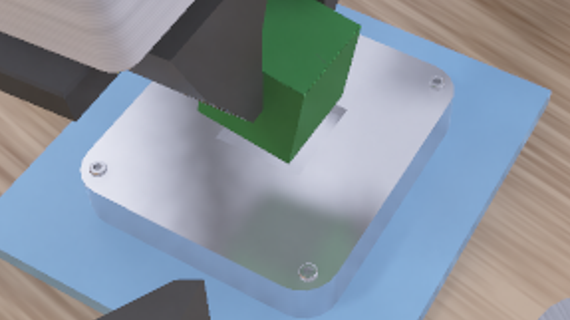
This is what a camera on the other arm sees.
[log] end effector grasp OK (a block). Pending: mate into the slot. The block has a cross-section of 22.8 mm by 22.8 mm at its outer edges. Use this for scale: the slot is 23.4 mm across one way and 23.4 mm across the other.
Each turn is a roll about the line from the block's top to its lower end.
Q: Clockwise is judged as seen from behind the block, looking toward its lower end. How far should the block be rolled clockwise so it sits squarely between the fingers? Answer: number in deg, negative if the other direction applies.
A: -1
